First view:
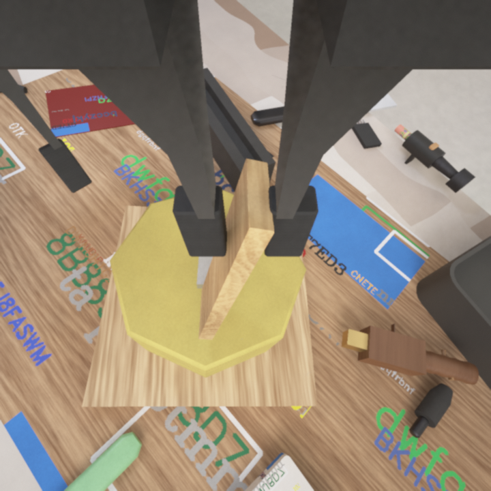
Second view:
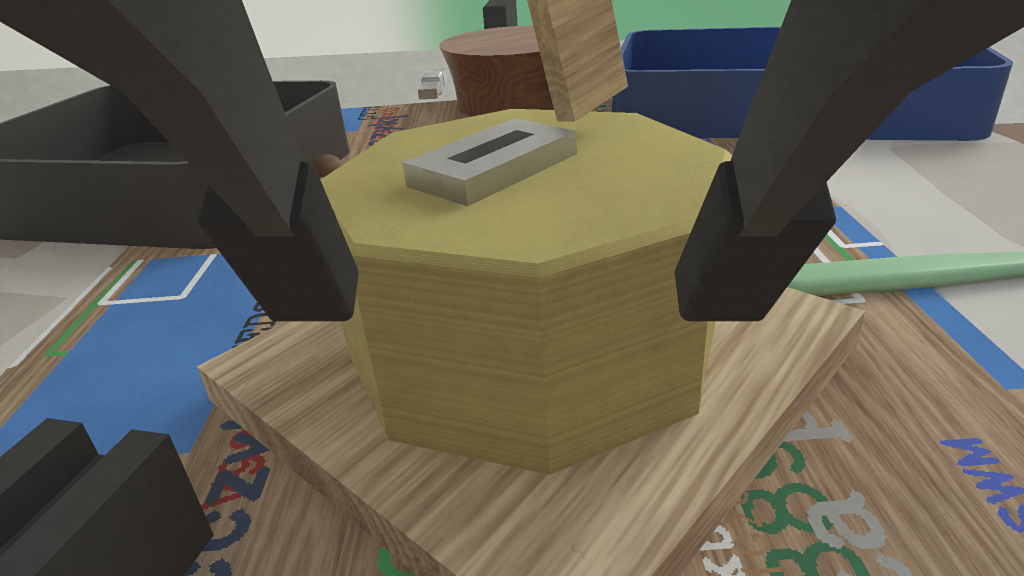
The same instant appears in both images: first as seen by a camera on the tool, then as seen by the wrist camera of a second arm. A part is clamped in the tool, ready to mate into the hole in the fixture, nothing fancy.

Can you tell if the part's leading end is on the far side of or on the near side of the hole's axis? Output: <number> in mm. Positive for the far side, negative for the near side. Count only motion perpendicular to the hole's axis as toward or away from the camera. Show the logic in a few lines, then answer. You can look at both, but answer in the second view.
The second view: tip at (593, 103), hole at (492, 145)
The first view: tip at (206, 313), hole at (219, 249)
Let g be the gap along the axis, d the offset away from the second view's camera, and s the offset to the right in the second view
s ≈ 22.1 mm
In the second view it looks 7.4 mm out along the axis: 0.95 g + 0.32 d - 0.03 s = 7.4
In the first view it looks -25.5 mm out along the axis: 0.44 g - 0.66 d - 0.61 s = -25.5
Solving: g = 1.9 mm, d = 19.5 mm
Final answer: 19.5
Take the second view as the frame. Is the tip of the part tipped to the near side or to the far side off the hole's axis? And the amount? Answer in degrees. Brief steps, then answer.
If it were straight, the part would be seen about 74° from end-on
It's seen about 74° from end-on
Its back end leans 74 - 74 = 0°
Final answer: 0°
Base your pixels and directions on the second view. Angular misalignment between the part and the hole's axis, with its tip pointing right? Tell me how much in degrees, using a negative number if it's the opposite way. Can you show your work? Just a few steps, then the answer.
Tip at (593, 103)
20 mm back along its center line: (573, 12)
If it were straight, that would be at (592, 8)
The difference has a component of 19.5 px left
At about 4.76 px/mm, that's 19.5 / 4.76 = 4.1 mm
Its back end leans asin(4.1 / 20) = 12° that way, so its tip points right
Final answer: 12
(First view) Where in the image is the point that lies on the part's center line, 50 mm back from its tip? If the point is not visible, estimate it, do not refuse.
(237, 242)
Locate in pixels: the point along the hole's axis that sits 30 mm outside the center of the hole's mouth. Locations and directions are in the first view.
(222, 212)
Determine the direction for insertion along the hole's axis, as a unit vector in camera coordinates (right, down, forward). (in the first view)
[-0.11, 0.45, 0.88]
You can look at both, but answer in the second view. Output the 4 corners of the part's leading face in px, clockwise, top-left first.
(557, 121), (610, 87), (628, 86), (575, 121)
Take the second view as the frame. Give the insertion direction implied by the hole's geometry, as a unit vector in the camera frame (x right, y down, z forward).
[0.06, 0.85, 0.52]
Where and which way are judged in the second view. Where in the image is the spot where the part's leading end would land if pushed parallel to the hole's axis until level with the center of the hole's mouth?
(593, 112)
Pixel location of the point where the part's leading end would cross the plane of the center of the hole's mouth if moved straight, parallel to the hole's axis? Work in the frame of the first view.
(206, 314)
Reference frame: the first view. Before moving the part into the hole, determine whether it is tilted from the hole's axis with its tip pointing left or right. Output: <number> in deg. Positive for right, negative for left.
-9
